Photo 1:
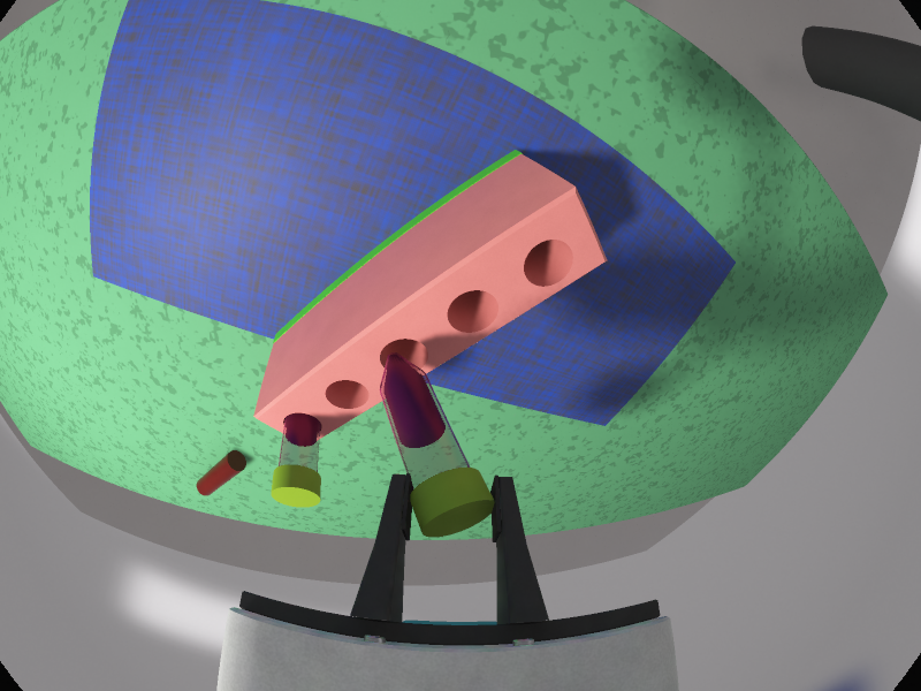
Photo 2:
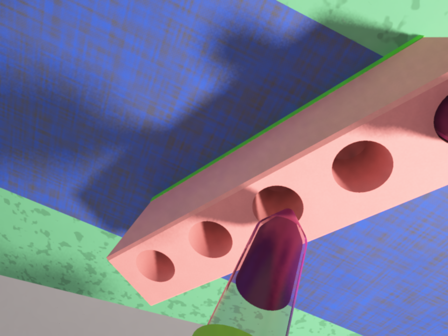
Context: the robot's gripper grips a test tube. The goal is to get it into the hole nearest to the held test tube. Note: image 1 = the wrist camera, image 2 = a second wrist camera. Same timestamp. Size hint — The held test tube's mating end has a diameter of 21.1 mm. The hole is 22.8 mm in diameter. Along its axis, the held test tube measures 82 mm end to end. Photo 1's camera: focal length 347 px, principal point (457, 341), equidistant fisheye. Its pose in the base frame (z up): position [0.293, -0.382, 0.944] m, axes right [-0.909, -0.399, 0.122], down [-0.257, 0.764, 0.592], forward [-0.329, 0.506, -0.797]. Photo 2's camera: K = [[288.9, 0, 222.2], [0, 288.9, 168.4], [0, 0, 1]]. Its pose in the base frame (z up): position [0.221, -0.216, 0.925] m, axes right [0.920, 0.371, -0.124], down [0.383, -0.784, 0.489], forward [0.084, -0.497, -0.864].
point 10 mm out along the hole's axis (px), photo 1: (405, 372)
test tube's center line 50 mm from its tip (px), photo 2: (258, 301)
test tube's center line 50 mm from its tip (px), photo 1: (427, 443)
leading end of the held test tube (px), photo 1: (393, 356)
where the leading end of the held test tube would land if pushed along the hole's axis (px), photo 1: (393, 355)
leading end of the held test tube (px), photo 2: (288, 213)
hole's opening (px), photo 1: (404, 357)
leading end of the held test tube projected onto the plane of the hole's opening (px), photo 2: (288, 212)
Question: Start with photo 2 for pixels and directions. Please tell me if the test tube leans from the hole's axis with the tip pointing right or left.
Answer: right
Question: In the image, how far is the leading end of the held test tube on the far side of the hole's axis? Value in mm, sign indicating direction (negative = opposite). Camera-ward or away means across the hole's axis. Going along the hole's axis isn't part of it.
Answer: 2.3
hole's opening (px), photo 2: (277, 207)
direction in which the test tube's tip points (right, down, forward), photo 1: [-0.37, -0.61, 0.70]
